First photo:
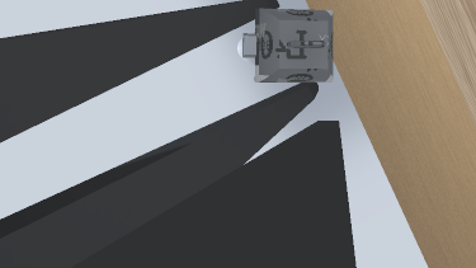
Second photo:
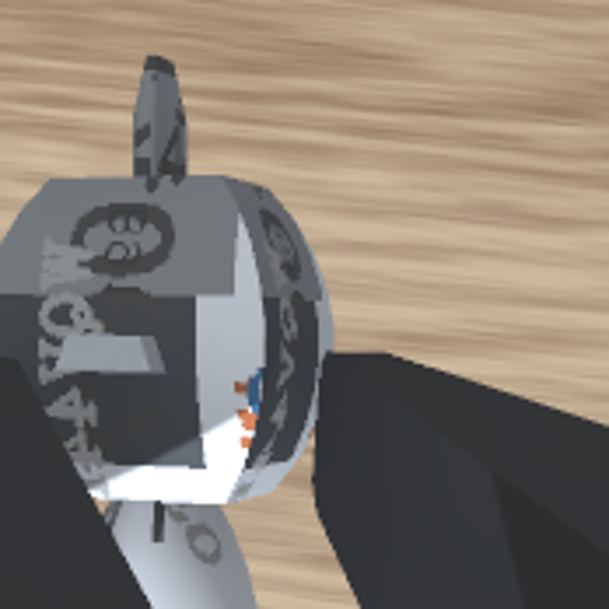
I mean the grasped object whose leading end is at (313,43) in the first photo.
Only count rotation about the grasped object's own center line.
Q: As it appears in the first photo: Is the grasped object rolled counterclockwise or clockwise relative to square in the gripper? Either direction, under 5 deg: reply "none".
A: Clockwise
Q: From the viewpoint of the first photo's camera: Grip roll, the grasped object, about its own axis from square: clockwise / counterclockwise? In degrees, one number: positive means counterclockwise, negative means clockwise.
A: -27.0
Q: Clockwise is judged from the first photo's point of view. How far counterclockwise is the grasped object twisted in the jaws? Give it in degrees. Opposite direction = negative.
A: -27.0
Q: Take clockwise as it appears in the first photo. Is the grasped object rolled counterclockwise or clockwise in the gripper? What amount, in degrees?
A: 27.0 deg clockwise
